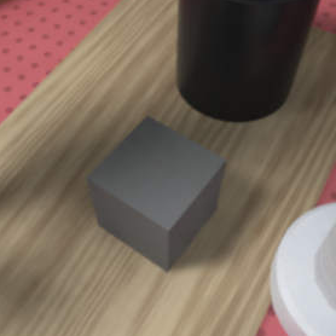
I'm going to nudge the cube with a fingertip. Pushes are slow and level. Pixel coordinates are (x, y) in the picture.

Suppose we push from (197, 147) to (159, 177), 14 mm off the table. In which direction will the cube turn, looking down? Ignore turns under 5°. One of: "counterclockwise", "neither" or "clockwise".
counterclockwise
